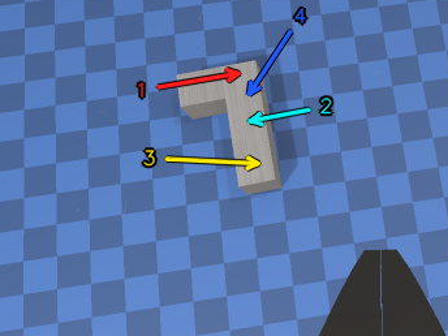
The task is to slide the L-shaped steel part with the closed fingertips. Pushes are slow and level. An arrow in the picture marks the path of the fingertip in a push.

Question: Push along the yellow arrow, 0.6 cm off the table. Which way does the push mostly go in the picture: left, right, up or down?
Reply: right

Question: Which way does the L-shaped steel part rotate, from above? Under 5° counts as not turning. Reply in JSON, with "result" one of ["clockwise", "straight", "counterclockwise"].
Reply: {"result": "counterclockwise"}
